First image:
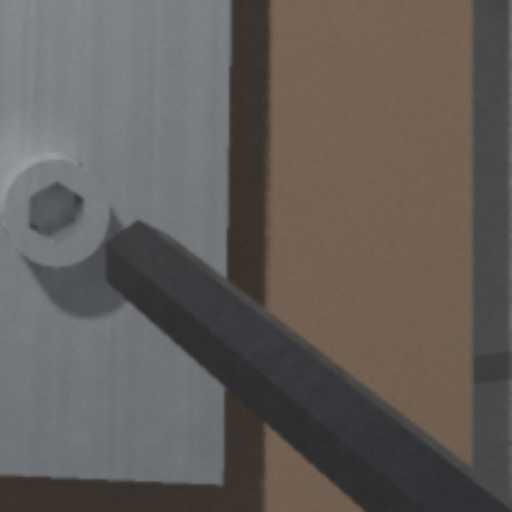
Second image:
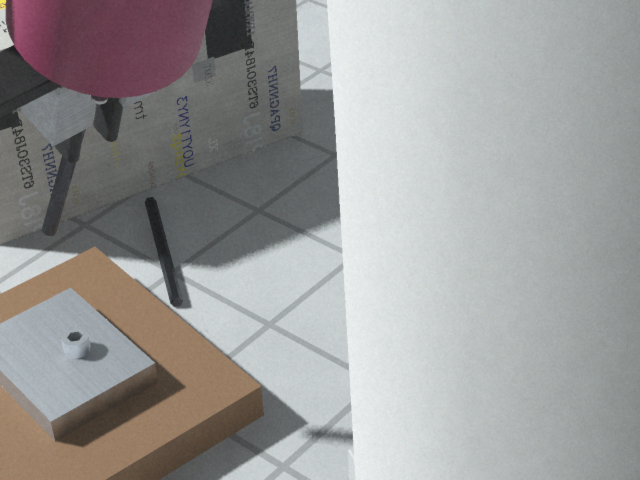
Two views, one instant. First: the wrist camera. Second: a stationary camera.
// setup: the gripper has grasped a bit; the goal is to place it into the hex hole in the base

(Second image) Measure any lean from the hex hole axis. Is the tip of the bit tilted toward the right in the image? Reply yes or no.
no
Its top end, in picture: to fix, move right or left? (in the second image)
left
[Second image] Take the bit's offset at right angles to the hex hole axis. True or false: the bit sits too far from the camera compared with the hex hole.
True
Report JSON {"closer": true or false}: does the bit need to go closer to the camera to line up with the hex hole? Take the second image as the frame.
{"closer": true}
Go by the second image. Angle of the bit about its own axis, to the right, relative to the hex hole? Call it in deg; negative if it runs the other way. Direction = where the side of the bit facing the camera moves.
4
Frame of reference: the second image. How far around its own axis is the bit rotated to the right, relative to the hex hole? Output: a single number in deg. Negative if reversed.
4
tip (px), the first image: (135, 256)
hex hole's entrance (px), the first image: (56, 213)
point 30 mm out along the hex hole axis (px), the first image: (103, 271)
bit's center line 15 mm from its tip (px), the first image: (254, 354)
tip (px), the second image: (48, 232)
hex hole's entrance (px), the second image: (74, 336)
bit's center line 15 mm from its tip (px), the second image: (58, 197)
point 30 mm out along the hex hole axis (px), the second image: (62, 272)
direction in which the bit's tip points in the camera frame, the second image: [-0.33, 0.77, 0.55]
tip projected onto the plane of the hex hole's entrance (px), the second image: (68, 331)
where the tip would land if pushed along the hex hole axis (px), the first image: (54, 172)
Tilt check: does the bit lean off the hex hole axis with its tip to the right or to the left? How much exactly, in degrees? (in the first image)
17° left
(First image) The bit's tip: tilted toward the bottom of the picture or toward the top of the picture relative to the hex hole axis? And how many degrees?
12° up
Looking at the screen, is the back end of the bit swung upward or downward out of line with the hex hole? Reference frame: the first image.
downward
